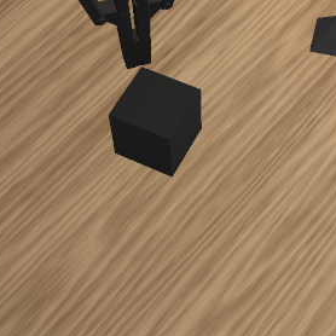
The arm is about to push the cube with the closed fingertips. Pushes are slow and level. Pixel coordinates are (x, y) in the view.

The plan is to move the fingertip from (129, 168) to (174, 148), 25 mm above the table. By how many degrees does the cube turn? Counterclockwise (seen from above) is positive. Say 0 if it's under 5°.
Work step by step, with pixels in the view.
In the view, it goes mostly right.
The center of mass is at (156, 122).
The push's line passes below the center of mass.
Pushing right, below the center of mass, turns it counterclockwise.
Answer: 28
